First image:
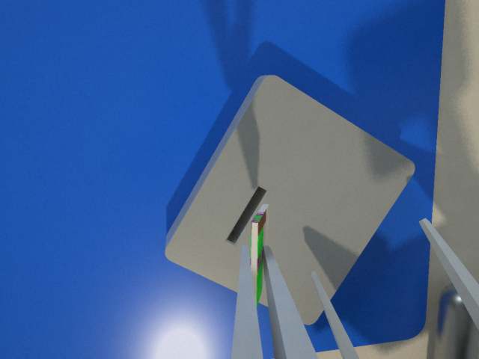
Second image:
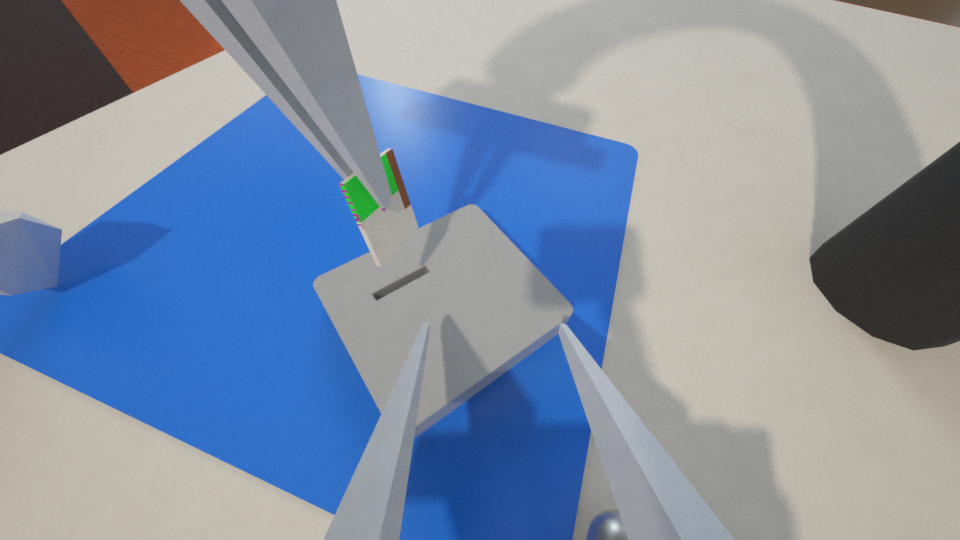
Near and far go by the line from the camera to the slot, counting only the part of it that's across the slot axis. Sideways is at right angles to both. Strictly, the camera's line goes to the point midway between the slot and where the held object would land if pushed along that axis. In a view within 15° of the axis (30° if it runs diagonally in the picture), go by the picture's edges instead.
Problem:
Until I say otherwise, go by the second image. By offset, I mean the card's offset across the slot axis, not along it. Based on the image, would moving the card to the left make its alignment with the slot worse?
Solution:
No

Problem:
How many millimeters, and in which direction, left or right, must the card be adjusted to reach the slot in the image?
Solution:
2.2 mm, left

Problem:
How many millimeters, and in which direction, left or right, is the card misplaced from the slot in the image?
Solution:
2.2 mm, right

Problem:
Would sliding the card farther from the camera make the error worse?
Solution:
No

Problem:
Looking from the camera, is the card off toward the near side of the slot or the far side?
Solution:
Near side

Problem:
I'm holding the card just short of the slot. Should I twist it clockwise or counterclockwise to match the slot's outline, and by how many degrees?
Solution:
Clockwise, 30 degrees.

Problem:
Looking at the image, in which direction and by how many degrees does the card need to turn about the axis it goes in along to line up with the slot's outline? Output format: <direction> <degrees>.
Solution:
clockwise 30

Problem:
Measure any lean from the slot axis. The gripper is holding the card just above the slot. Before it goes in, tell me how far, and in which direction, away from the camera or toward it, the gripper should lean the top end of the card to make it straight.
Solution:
18 degrees, toward the camera

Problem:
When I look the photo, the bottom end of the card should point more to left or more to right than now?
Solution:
left

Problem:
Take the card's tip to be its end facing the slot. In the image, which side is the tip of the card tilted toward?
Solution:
Right
